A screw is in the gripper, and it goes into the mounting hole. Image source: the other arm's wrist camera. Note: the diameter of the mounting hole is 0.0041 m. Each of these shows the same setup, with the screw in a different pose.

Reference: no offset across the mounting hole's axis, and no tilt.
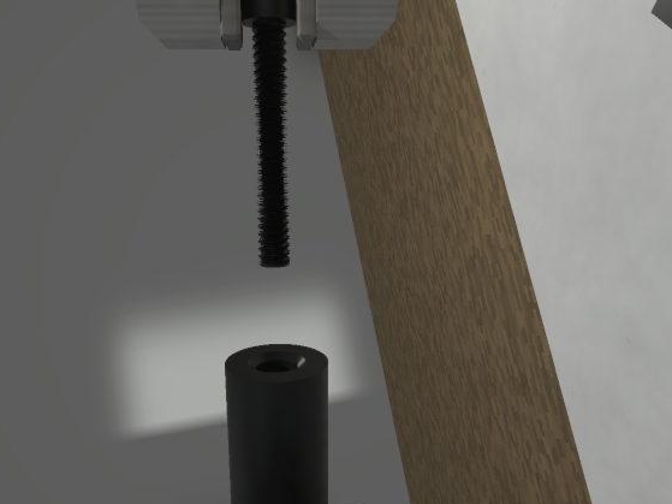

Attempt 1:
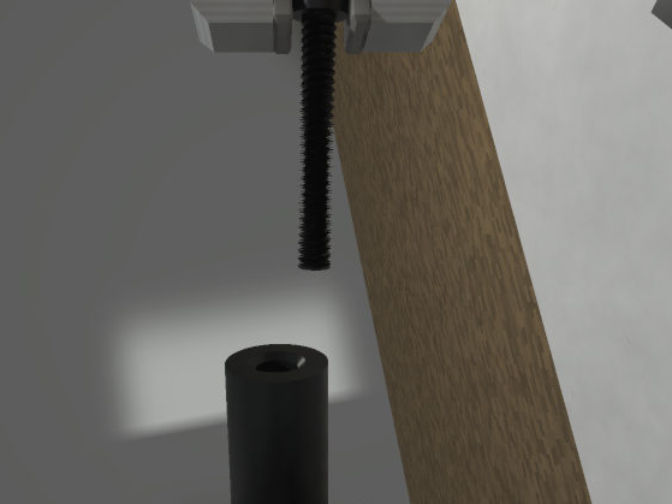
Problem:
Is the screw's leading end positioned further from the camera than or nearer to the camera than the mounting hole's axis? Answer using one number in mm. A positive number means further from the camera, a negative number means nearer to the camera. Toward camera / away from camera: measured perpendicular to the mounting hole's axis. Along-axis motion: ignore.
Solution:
-2.5
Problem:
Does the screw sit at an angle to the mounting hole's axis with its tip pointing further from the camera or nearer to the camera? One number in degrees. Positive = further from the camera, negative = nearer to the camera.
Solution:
-2
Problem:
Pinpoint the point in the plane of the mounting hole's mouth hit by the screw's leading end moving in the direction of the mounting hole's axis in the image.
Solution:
(314, 370)

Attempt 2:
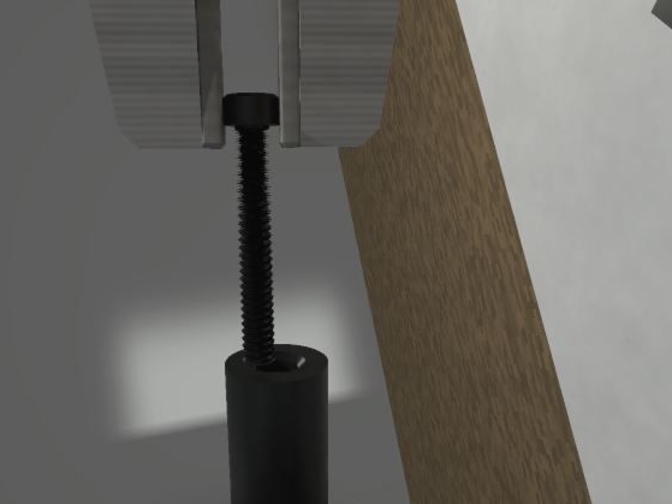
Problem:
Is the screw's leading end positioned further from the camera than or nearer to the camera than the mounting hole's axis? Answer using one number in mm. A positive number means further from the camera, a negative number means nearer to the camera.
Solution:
-2.6
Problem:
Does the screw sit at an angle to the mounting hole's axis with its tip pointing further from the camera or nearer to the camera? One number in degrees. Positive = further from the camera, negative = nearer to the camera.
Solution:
0
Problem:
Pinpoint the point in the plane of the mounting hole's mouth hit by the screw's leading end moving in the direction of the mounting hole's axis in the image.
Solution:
(259, 372)

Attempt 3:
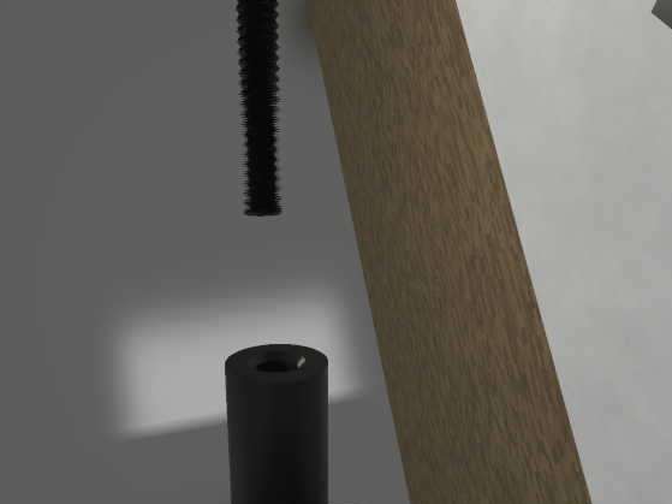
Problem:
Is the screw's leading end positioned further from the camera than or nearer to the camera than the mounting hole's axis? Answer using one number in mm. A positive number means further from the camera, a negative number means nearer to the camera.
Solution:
-9.0
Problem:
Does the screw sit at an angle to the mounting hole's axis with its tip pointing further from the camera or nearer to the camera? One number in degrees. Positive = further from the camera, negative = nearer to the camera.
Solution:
0
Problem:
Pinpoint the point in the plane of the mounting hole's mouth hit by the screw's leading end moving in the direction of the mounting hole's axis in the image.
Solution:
(268, 403)

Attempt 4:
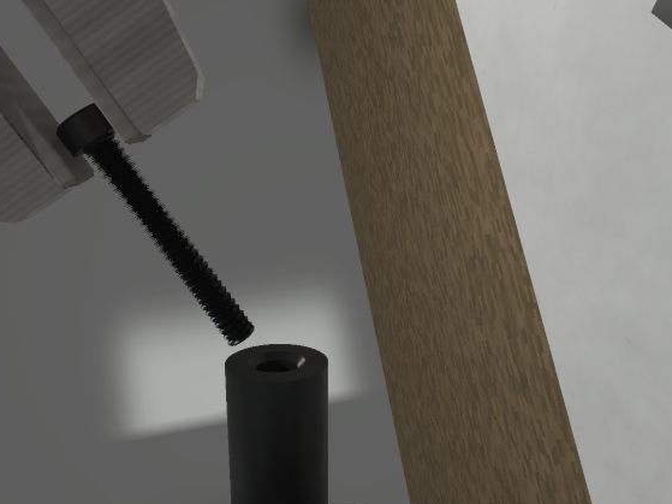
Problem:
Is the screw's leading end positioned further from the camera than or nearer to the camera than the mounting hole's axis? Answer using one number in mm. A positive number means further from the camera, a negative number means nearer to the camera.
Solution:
-1.6
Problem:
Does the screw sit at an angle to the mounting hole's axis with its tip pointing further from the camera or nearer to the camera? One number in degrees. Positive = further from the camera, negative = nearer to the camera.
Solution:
2
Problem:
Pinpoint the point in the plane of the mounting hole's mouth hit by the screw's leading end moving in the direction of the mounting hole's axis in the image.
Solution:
(243, 369)

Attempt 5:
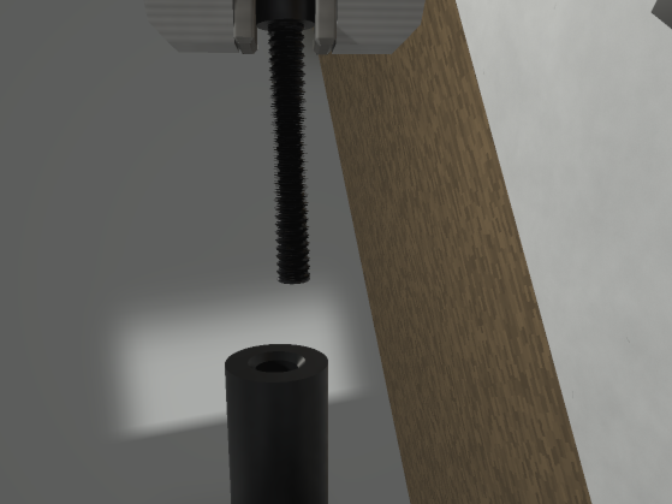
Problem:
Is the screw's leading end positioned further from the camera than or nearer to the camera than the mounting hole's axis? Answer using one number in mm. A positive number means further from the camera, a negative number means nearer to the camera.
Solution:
-3.0
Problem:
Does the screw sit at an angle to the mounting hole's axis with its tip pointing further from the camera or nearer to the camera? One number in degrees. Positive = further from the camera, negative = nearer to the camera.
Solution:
0
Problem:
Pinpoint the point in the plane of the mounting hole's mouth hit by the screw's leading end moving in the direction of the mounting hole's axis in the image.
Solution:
(295, 373)

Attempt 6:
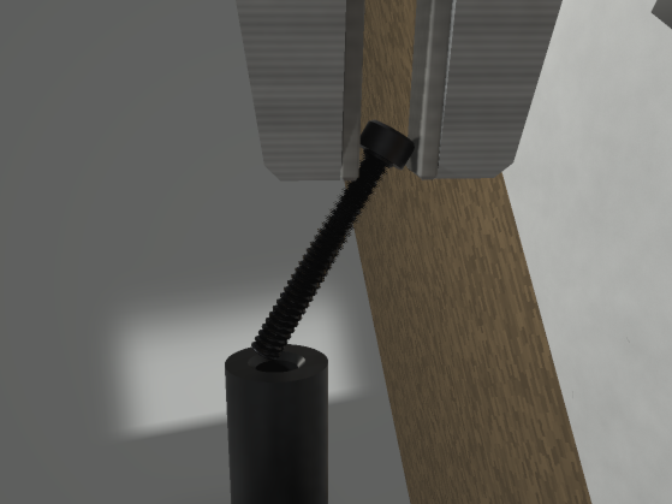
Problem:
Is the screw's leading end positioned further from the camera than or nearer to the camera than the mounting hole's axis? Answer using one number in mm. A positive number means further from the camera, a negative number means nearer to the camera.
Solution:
-1.0
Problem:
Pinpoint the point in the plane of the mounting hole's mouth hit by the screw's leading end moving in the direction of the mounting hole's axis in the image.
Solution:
(264, 365)

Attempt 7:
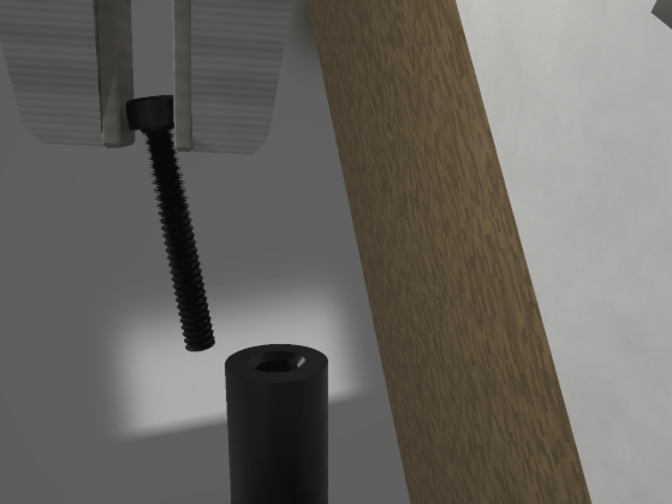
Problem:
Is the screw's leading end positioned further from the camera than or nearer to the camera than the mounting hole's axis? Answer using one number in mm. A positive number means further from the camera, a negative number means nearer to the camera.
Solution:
1.6
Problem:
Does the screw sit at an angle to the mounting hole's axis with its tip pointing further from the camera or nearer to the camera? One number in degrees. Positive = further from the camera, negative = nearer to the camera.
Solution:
2
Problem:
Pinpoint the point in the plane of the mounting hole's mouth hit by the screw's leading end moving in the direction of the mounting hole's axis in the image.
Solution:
(201, 359)
